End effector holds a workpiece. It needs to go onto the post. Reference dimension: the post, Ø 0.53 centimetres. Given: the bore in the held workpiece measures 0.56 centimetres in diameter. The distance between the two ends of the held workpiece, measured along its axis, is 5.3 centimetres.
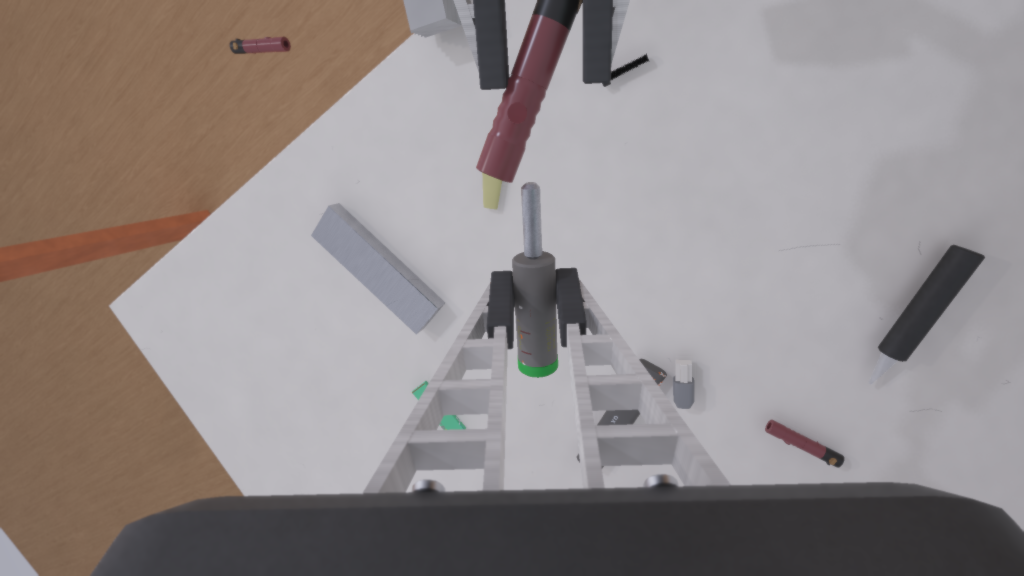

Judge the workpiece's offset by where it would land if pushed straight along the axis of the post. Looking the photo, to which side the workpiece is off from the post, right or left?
Left
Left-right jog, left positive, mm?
-10 mm
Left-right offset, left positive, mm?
10 mm
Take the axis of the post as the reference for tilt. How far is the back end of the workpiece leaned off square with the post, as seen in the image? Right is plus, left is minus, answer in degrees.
25°
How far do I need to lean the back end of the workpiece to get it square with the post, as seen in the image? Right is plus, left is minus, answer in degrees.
-25°
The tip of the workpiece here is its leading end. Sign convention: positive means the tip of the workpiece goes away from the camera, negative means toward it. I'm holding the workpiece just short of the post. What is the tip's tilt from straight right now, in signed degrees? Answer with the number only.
-6
